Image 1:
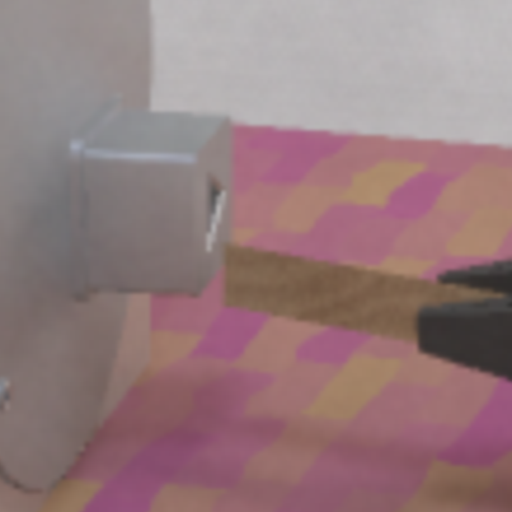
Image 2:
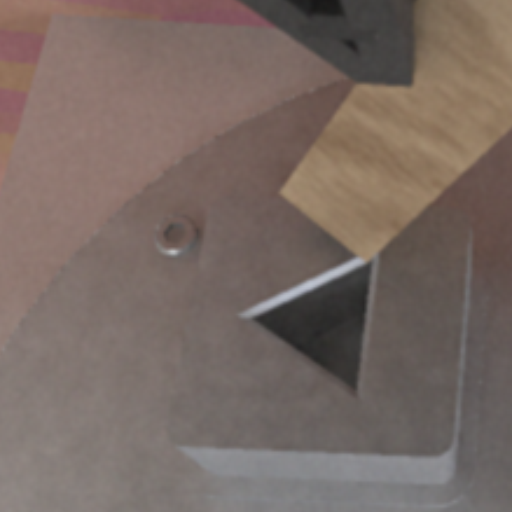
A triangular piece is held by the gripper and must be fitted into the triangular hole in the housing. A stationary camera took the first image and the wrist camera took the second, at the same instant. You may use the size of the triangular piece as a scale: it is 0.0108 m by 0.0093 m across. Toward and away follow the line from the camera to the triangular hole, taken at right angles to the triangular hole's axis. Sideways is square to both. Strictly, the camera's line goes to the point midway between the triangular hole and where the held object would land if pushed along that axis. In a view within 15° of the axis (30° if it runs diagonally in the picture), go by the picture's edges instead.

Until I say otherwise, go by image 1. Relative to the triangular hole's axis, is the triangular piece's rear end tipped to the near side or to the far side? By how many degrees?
near side, 20 degrees

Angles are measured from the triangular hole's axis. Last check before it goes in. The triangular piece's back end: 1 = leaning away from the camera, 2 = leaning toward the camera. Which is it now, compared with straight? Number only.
2

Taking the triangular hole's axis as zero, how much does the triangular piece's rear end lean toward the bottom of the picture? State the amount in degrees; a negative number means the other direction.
6

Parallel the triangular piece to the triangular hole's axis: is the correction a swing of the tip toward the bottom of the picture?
yes

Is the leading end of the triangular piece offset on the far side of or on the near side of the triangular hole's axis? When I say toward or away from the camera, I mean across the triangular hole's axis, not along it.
far side

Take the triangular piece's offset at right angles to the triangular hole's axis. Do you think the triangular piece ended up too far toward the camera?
No

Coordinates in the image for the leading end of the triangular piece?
(232, 268)

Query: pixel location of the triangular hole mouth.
(214, 205)

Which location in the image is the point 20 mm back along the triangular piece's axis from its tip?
(337, 288)

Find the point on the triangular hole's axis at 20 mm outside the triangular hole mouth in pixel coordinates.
(336, 212)

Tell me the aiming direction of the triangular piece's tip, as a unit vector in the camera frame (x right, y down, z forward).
[-0.86, -0.20, 0.47]

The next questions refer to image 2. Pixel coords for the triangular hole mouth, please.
(326, 320)

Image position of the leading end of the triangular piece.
(341, 205)

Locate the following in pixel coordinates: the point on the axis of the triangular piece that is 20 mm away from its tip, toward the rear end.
(403, 134)

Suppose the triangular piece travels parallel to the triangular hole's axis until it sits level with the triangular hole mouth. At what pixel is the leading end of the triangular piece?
(344, 215)

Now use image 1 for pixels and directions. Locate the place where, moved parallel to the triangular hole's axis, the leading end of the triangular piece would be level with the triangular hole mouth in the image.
(214, 267)

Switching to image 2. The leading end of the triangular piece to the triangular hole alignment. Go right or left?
left

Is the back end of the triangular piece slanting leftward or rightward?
It slants rightward.

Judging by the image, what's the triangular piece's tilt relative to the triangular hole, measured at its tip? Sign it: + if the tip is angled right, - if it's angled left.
-18°

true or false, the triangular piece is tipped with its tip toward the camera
false

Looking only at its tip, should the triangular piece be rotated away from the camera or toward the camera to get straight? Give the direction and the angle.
Toward the camera, 9°
